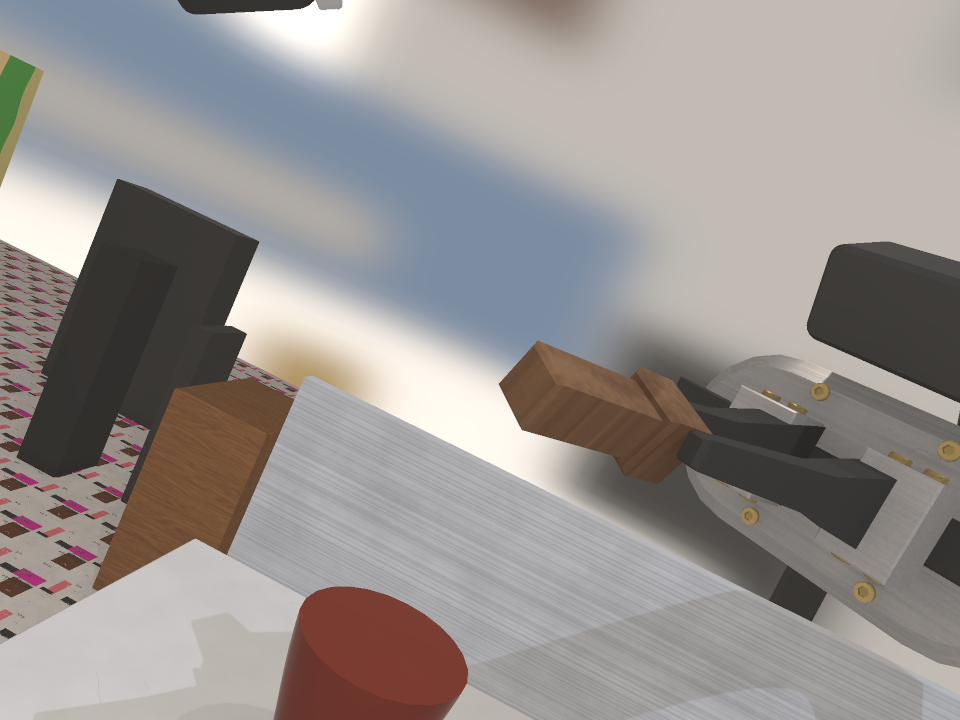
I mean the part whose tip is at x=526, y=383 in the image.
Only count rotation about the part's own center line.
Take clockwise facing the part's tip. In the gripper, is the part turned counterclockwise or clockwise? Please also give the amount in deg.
Clockwise, 21°
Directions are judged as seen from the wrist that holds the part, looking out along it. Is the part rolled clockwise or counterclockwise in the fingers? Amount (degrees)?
Counterclockwise, 21°
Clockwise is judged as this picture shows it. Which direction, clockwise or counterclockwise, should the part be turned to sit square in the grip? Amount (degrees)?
Counterclockwise, 21°
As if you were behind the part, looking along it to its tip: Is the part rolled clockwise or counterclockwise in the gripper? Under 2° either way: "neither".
Counterclockwise
